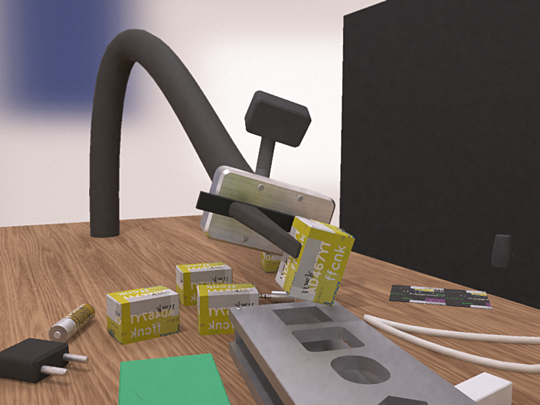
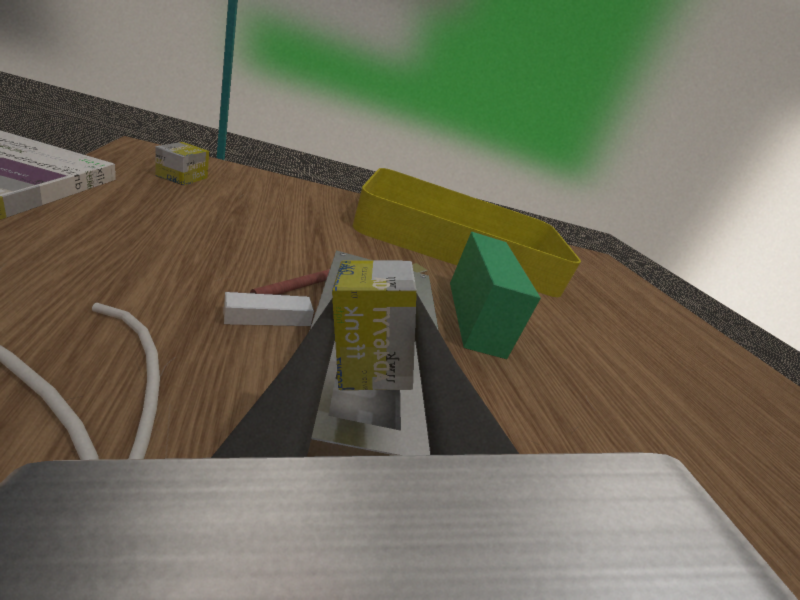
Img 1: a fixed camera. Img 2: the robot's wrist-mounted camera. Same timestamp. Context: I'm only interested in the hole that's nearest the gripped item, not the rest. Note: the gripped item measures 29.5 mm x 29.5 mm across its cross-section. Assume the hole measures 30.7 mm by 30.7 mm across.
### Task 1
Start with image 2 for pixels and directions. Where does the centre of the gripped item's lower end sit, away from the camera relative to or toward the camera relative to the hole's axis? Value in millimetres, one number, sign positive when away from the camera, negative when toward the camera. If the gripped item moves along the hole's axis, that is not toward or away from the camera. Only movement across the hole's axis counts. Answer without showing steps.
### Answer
1.8

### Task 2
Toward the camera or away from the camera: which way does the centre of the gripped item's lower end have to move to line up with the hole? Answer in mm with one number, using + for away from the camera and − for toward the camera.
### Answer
-1.8

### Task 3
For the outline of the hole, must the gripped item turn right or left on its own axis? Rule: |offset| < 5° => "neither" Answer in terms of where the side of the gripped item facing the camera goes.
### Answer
neither

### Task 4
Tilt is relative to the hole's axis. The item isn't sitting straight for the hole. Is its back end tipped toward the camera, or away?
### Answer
Away

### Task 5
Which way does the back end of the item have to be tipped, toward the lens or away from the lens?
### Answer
Toward the lens

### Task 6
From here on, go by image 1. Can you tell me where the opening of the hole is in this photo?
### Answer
[301, 315]

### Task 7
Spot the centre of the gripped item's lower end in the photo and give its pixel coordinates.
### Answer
[302, 293]

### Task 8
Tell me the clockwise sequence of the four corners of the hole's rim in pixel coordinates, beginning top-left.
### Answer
[271, 309], [315, 306], [334, 320], [286, 325]

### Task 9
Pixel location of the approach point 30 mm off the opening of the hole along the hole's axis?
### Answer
[302, 268]

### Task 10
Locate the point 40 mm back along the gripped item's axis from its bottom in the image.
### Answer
[322, 233]

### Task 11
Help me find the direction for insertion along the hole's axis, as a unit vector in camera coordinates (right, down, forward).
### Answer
[-0.01, 0.99, 0.11]

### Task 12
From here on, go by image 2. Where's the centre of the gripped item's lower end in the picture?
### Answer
[376, 369]

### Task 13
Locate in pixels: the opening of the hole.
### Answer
[367, 396]

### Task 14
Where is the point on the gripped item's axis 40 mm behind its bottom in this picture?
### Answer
[375, 284]

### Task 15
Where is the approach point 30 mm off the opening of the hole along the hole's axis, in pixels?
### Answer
[386, 344]

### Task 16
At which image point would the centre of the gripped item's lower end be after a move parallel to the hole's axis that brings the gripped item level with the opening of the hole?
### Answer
[368, 394]

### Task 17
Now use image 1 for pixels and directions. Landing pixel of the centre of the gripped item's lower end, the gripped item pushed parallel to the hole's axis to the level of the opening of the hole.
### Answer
[302, 316]
